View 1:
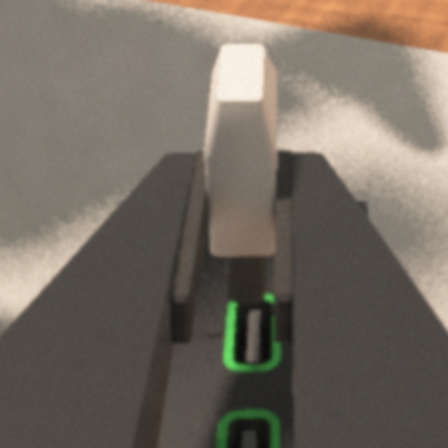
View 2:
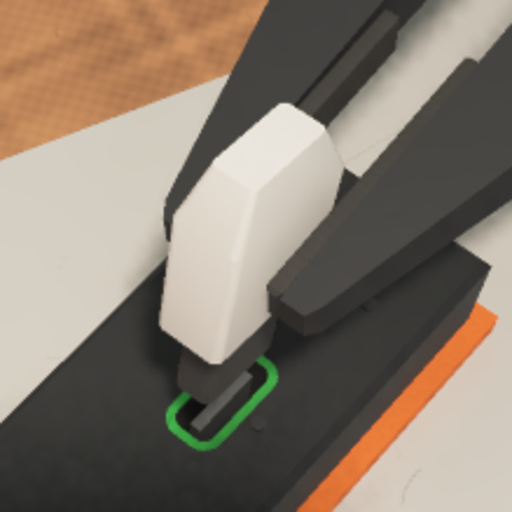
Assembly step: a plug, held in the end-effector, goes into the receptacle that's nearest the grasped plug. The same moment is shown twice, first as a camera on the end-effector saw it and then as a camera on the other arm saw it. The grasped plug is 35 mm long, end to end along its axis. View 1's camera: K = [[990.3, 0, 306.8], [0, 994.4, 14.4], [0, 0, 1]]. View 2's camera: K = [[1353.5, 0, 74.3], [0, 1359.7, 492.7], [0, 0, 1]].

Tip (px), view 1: (247, 269)
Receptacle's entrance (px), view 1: (253, 331)
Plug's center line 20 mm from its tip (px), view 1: (244, 162)
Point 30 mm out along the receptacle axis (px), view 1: (243, 156)
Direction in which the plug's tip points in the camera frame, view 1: [-0.01, 0.83, 0.55]
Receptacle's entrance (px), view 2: (222, 396)
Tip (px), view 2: (223, 363)
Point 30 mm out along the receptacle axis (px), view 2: (239, 261)
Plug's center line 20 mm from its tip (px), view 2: (248, 248)
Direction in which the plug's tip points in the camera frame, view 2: [-0.03, 0.50, 0.86]
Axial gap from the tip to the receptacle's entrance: 10 mm
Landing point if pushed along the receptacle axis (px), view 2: (218, 404)
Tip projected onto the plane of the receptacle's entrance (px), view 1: (251, 325)
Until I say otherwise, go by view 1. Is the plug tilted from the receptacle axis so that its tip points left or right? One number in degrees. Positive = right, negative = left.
-1
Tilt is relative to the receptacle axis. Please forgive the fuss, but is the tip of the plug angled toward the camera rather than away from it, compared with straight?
No
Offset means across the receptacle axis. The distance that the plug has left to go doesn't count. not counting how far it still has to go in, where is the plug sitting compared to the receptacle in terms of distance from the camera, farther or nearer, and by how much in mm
farther, 1 mm
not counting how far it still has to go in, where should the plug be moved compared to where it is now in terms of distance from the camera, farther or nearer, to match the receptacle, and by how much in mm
nearer, 1 mm
